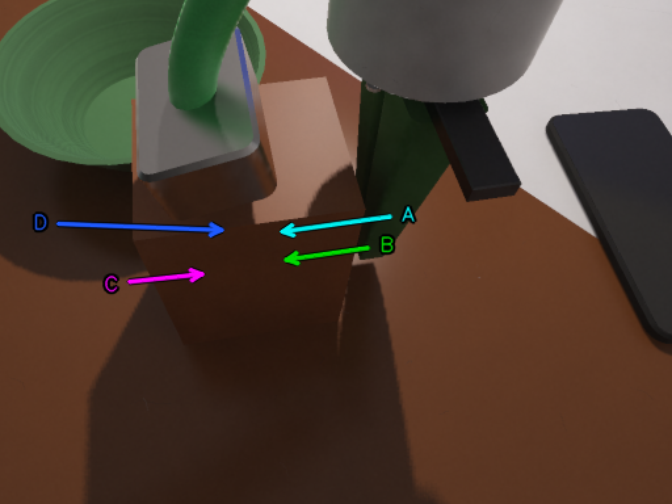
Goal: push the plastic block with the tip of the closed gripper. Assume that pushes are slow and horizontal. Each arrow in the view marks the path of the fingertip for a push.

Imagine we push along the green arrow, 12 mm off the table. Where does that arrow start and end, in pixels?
From (367, 247) to (286, 259)

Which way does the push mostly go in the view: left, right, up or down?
left

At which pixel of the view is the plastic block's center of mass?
(247, 223)

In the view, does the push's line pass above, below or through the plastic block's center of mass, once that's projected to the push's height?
Through it

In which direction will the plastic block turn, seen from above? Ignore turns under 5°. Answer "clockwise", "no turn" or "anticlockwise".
no turn
